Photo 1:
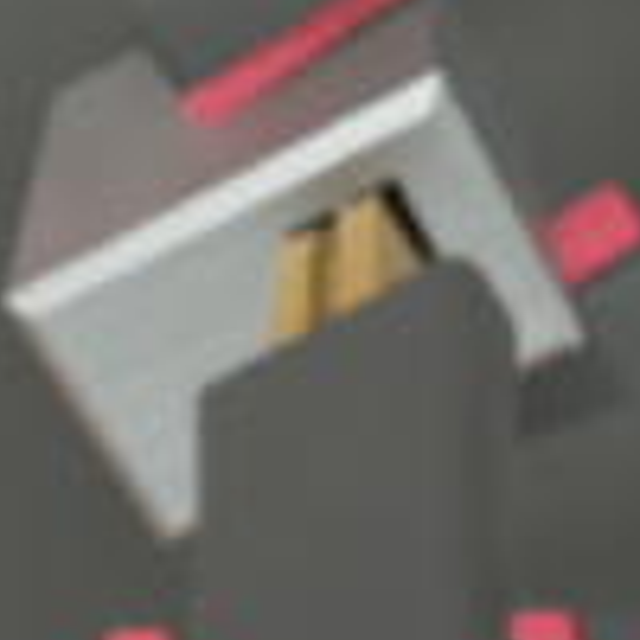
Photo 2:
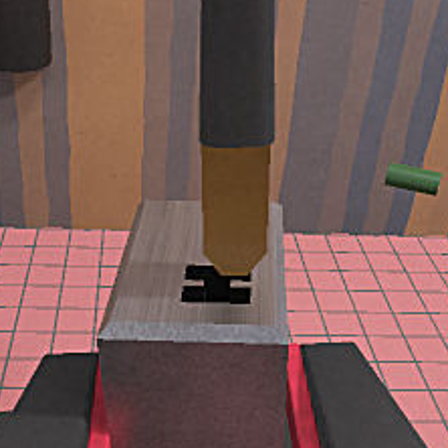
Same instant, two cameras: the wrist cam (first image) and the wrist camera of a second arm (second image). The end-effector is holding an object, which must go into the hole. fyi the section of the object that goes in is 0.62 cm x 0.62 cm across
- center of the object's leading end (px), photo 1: (355, 241)
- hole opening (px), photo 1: (369, 254)
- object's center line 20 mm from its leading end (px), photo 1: (353, 407)
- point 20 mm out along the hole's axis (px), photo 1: (387, 412)
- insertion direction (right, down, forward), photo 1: [0.00, -0.44, 0.90]
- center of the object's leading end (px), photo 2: (234, 269)
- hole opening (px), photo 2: (217, 283)
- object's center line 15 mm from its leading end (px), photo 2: (235, 128)
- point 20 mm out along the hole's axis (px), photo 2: (214, 97)
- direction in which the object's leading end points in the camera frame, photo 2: [0.03, 0.87, 0.49]
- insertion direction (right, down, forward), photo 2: [0.04, 0.85, 0.53]
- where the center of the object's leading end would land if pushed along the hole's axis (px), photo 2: (234, 283)
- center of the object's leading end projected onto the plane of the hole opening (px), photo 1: (354, 229)
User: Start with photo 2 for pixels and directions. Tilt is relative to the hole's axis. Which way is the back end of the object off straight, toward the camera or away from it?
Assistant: Away from the camera, by 3°.
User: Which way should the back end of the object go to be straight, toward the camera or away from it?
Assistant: Toward the camera, by 3°.
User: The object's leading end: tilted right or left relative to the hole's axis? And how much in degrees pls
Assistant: 0°
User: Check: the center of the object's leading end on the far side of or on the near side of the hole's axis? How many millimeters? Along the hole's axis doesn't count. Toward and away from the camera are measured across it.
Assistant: 0.0 mm
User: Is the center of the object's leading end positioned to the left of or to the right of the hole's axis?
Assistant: right
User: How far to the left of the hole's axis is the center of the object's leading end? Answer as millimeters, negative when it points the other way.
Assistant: -1.8
